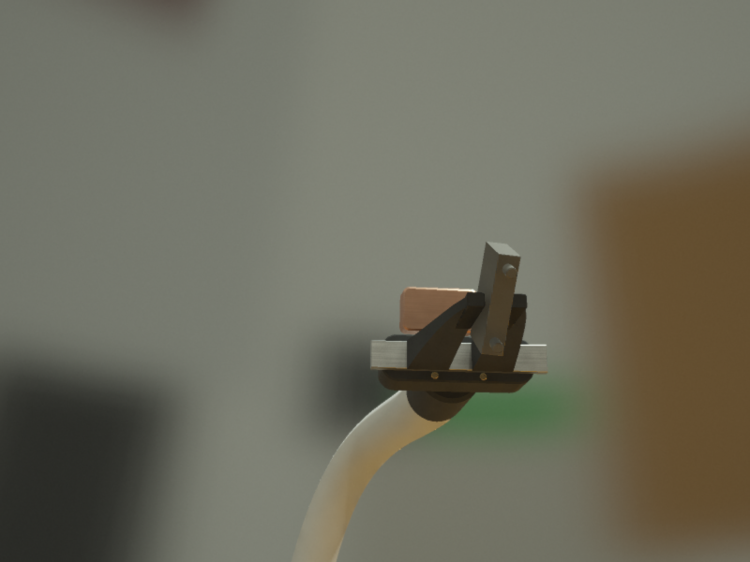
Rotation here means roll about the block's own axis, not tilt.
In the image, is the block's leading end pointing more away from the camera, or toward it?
toward

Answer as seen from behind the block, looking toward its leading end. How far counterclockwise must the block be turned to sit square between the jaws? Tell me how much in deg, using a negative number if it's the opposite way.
-5

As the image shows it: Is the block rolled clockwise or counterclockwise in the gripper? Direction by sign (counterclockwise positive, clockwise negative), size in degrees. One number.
-5

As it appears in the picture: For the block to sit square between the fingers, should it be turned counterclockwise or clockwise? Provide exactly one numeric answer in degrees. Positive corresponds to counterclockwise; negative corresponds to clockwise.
5
